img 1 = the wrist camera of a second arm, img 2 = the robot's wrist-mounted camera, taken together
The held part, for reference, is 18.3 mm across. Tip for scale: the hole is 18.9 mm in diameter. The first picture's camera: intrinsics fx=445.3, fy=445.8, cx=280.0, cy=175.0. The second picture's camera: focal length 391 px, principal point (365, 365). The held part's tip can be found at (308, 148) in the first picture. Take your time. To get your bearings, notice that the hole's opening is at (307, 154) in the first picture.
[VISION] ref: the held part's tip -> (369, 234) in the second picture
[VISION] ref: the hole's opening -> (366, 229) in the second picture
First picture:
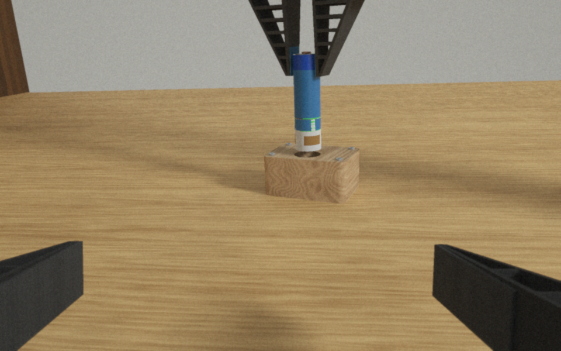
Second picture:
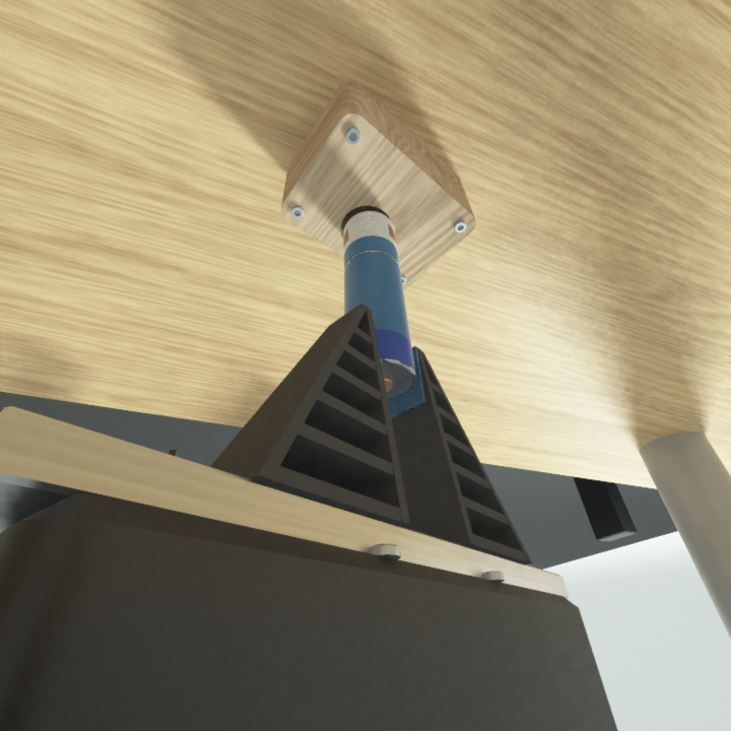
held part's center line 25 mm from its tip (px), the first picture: (307, 113)
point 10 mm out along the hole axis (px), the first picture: (307, 140)
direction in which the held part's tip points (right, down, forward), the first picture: [0.03, 0.96, 0.29]
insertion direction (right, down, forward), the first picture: [0.03, 0.96, 0.29]
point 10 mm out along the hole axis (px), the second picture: (367, 246)
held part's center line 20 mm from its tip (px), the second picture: (371, 269)
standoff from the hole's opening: 3.7 mm
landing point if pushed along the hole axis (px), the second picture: (368, 228)
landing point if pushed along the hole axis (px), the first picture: (308, 153)
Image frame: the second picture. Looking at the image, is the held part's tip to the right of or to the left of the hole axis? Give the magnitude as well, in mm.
0.9 mm right
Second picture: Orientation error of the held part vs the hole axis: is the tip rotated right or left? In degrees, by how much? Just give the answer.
0.0 degrees
